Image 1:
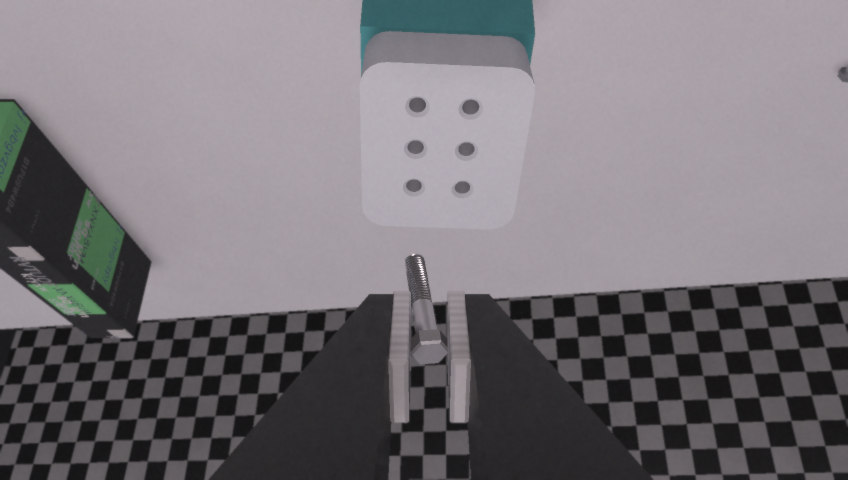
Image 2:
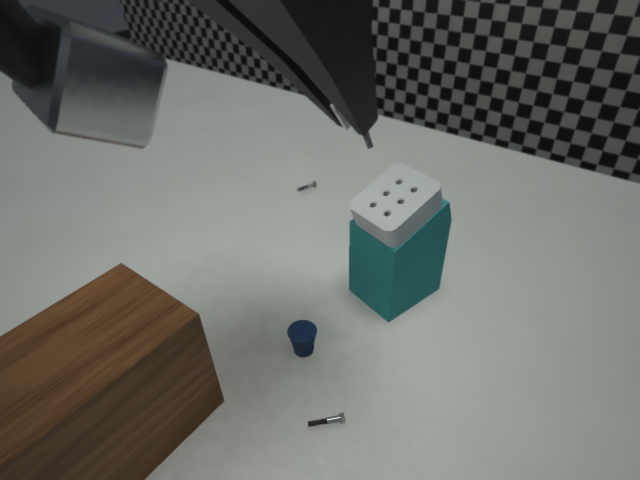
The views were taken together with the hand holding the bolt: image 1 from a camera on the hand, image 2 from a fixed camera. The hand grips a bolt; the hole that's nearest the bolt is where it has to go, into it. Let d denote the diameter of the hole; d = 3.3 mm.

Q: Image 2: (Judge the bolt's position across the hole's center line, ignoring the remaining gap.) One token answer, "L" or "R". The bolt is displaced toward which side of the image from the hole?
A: R

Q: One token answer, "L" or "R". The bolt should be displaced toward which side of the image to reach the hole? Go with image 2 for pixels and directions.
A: L

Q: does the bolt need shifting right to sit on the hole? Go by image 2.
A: no

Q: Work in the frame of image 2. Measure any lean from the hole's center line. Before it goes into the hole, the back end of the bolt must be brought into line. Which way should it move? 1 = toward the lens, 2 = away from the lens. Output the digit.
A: 1
